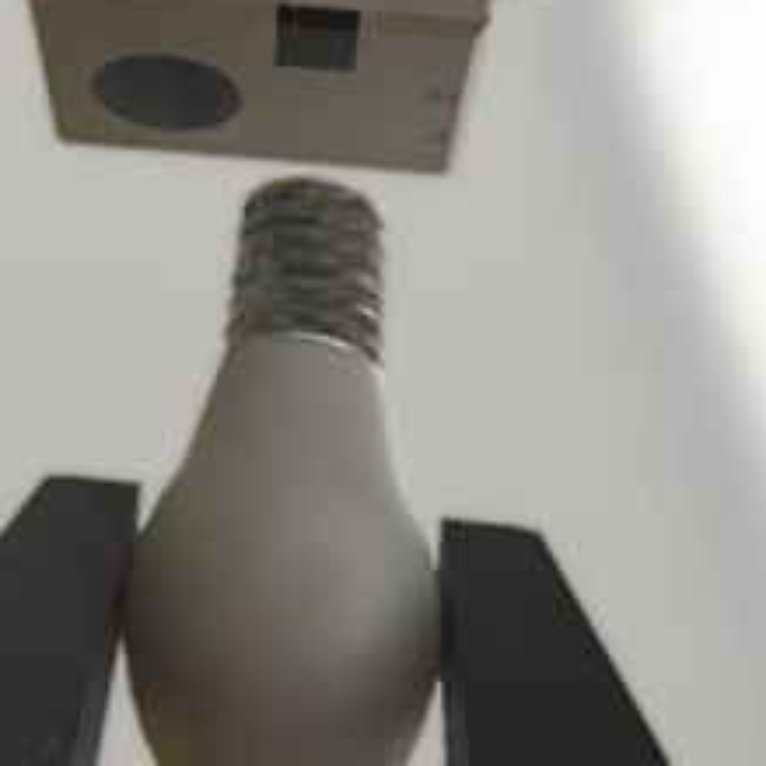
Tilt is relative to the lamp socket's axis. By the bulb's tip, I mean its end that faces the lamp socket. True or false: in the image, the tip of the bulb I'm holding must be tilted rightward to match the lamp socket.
False
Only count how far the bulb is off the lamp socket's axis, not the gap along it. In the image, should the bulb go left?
Yes
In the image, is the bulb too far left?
No
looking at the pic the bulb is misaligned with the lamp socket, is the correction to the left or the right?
to the left
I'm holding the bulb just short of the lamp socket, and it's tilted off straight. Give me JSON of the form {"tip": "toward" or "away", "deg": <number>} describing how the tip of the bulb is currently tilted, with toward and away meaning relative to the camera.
{"tip": "away", "deg": 7}
